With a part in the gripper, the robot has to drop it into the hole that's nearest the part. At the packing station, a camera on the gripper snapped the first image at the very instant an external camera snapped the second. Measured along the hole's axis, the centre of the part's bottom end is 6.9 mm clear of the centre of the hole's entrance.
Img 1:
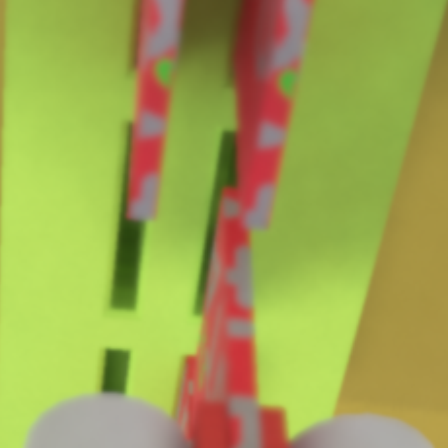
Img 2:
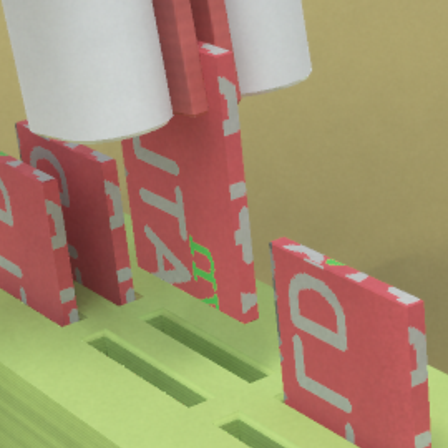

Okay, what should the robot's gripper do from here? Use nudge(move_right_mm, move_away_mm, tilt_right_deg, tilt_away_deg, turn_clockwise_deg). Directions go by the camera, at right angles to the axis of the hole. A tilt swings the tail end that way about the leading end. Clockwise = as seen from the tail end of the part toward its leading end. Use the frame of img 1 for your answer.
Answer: nudge(0.3, 0.1, 0, 0, 0)
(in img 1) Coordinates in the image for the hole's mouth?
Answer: (220, 233)
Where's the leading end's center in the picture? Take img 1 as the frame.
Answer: (218, 285)
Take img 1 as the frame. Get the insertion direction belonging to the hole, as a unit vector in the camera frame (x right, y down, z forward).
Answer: [0.02, -0.61, 0.80]
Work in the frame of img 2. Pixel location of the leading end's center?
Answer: (196, 292)
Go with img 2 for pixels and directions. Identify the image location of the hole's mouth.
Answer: (204, 343)
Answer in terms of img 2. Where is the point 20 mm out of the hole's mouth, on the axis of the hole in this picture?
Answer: (186, 191)
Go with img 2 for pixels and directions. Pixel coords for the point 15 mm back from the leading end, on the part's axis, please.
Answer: (182, 176)
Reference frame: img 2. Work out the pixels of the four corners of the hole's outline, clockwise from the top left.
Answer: (143, 316), (161, 310), (270, 372), (251, 379)
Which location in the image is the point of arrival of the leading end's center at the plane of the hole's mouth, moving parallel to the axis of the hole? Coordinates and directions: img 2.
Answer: (202, 344)
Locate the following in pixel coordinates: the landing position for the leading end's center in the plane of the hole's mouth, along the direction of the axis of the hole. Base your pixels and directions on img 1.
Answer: (217, 233)
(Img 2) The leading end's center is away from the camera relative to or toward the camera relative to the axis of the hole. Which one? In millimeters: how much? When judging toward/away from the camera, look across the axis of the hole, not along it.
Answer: toward, 0.1 mm
